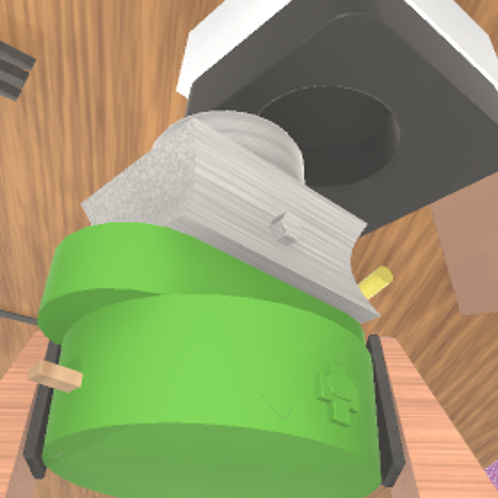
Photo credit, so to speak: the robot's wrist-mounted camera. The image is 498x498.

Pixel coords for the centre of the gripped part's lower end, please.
(226, 159)
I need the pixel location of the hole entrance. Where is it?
(324, 143)
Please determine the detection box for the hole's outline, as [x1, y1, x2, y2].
[251, 89, 400, 190]
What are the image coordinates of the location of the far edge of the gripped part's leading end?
(228, 201)
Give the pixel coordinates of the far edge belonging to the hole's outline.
(319, 190)
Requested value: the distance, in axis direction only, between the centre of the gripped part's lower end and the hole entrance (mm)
11
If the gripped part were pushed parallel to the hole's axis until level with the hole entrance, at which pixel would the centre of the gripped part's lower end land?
(231, 120)
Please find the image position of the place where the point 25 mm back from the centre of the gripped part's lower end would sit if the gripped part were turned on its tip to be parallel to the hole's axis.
(213, 271)
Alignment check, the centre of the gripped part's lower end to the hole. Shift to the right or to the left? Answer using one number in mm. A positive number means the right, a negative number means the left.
20
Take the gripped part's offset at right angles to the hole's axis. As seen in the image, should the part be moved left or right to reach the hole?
Right
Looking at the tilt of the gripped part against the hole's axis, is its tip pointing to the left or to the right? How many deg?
2.6° left
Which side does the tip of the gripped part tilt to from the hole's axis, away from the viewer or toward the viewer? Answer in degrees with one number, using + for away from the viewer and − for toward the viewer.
-3.1
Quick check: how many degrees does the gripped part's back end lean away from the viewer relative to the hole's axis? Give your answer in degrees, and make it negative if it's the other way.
3.1
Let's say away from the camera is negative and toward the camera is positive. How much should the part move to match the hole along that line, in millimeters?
-6 mm
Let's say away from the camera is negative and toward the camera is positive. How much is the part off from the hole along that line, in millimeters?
+6 mm
